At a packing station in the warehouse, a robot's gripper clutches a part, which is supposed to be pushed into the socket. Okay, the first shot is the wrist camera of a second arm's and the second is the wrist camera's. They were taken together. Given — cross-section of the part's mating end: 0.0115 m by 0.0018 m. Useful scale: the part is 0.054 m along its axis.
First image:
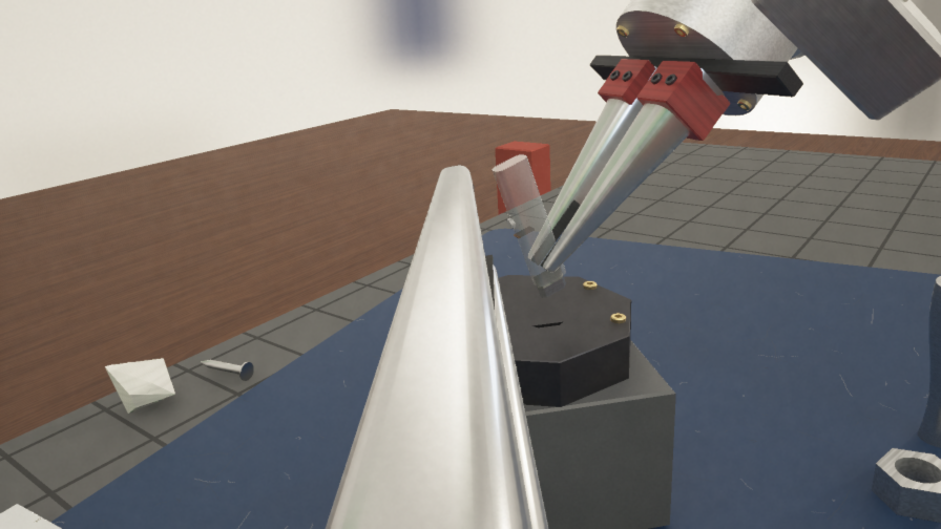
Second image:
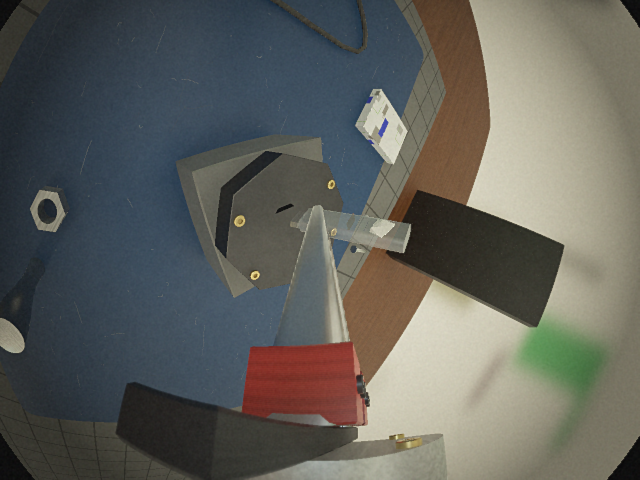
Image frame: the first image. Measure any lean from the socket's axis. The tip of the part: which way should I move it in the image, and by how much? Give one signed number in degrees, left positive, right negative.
16°
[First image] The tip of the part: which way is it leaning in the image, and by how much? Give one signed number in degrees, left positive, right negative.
-16°
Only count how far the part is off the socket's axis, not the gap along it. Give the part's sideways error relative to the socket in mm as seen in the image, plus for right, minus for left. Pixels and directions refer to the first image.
+2.8 mm
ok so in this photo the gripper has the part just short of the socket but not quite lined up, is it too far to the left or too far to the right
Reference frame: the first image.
too far to the right
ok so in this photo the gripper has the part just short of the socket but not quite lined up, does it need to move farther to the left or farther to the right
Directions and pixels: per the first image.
farther to the left
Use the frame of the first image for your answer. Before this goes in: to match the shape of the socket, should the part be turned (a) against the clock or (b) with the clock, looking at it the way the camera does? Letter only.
b
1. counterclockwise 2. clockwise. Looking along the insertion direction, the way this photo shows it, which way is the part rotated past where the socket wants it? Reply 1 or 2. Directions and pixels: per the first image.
1
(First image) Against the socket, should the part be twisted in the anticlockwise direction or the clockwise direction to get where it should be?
clockwise
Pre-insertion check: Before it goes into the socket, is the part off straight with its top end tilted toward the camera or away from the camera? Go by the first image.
Its top end is tilted 7° toward the camera.
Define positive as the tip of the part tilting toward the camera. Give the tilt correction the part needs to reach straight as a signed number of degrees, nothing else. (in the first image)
7
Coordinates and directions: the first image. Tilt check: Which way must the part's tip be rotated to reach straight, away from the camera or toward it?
The tip must be rotated 7° toward the camera.
